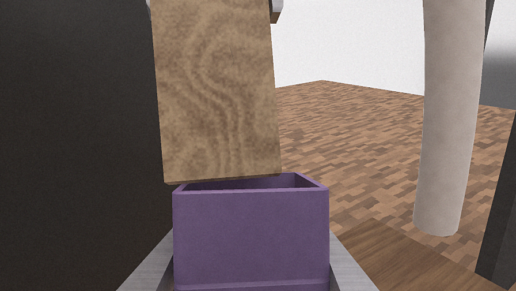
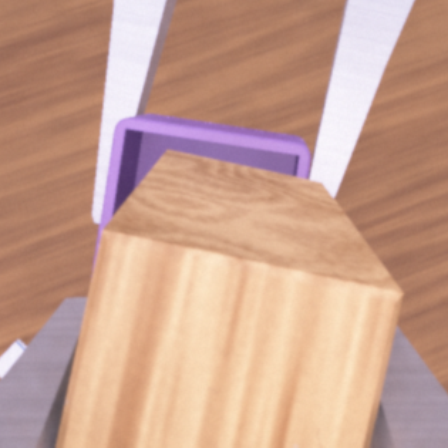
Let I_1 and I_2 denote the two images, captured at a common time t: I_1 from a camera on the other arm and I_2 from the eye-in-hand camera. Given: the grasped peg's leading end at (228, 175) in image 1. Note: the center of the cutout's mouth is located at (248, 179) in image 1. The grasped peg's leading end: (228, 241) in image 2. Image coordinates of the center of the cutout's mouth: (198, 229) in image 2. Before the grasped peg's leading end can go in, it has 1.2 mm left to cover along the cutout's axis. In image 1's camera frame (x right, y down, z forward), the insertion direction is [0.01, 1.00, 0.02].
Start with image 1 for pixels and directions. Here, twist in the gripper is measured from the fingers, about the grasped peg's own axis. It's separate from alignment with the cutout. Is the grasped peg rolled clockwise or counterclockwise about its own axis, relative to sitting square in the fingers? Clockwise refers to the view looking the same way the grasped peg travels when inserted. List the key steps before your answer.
Across its tip, its midline runs from (181, 178) to (275, 171)
Square in the fingers, that would run from (180, 180) to (273, 170)
So it's rolled about 12° clockwise
Final answer: Clockwise
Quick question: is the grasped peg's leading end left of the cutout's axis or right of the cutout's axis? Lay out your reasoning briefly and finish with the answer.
Tip at (228, 175), cutout at (248, 179)
Gap along the axis ≈ 1.2 mm
Pushed straight in, it lands at (228, 179)
Its miss has a component of 20.2 px left
Scale that way ≈ 3.72 px/mm
Offset = 20.2 / 3.72 = 5.4 mm
Final answer: Left
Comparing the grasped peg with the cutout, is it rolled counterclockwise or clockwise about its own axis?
Clockwise
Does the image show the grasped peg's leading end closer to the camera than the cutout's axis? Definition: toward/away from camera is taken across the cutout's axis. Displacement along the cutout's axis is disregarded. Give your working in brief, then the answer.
Tip at (228, 175), cutout at (248, 179)
Gap along the axis ≈ 1.2 mm
Pushed straight in, it lands at (228, 179)
Its miss has a component of 0.5 px farther from the camera
Scale that way ≈ 0.49 px/mm
Offset = 0.5 / 0.49 = 1.0 mm
Final answer: No
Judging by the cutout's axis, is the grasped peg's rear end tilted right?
No
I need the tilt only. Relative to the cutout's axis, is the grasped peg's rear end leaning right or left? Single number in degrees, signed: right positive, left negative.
-4
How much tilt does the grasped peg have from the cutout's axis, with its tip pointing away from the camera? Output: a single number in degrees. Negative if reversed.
-1
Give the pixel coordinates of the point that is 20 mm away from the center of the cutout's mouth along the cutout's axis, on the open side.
(247, 104)
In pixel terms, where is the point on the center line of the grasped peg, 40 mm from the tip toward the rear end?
(216, 27)
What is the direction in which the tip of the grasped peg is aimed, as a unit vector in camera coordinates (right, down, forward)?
[0.08, 1.00, 0.00]
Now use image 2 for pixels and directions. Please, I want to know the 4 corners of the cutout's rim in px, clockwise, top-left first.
(125, 128), (299, 155), (273, 330), (99, 302)
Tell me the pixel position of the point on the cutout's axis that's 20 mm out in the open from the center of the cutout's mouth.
(184, 253)
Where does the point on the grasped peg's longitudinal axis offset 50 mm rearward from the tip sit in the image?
(223, 347)
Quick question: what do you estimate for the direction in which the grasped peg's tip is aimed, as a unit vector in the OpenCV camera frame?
[-0.02, -0.03, 1.00]
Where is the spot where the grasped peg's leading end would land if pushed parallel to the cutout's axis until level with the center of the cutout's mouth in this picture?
(228, 240)
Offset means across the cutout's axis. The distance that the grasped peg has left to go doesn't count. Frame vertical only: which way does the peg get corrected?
Toward the top
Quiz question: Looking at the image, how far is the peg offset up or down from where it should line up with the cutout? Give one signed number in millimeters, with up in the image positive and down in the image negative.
-1.9 mm
